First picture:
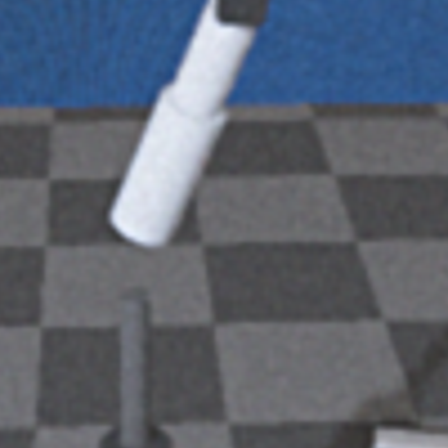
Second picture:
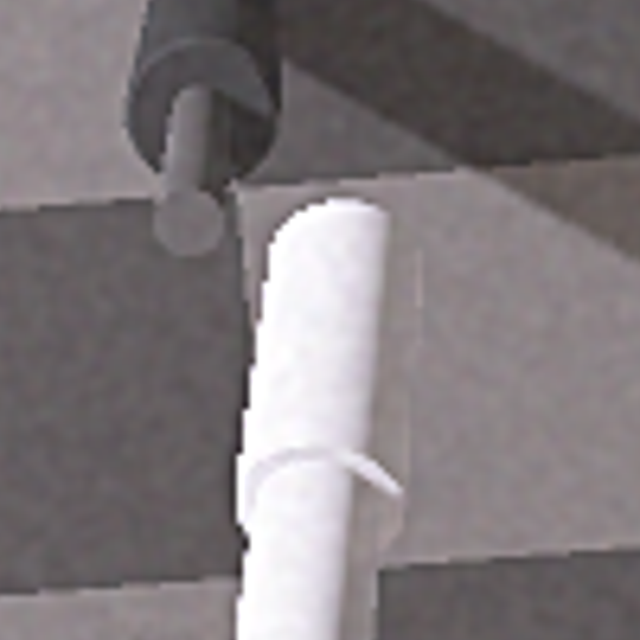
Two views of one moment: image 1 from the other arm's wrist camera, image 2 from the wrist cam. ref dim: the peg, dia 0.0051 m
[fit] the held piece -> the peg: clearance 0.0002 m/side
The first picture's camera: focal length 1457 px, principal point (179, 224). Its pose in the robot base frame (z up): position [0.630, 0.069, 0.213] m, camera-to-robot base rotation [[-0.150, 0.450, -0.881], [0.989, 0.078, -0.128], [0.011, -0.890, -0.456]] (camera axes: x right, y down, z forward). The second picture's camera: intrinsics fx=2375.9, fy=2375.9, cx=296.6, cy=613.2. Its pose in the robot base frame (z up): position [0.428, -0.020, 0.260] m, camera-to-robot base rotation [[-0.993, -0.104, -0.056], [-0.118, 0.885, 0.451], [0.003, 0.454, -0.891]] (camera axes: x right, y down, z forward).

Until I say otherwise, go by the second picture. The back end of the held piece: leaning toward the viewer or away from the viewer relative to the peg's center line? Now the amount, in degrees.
away, 20.4 degrees

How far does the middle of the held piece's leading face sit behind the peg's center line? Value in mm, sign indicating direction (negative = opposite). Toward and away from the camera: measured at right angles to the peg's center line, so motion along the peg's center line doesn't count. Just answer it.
0.2

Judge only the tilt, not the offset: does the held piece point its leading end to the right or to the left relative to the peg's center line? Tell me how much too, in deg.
right, 4.4 degrees

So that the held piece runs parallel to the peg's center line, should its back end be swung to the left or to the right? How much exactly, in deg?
right, 4.4 degrees
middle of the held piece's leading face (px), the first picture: (142, 225)
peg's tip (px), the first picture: (135, 295)
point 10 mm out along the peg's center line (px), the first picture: (135, 240)
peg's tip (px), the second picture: (188, 222)
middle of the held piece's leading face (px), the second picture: (347, 260)
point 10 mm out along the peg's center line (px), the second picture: (183, 268)
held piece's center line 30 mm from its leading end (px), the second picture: (312, 571)
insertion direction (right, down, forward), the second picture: [0.00, -0.45, 0.89]
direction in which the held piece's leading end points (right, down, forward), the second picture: [0.09, -0.73, 0.68]
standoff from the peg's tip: 6.9 mm
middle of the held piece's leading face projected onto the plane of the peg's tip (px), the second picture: (345, 229)
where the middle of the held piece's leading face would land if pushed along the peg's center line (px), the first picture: (142, 262)

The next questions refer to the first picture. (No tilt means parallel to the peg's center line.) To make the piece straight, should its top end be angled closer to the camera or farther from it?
It should be angled farther from the camera.

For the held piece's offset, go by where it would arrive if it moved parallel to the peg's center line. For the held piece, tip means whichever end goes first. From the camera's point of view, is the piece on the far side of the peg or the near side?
The far side

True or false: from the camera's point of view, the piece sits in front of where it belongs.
False
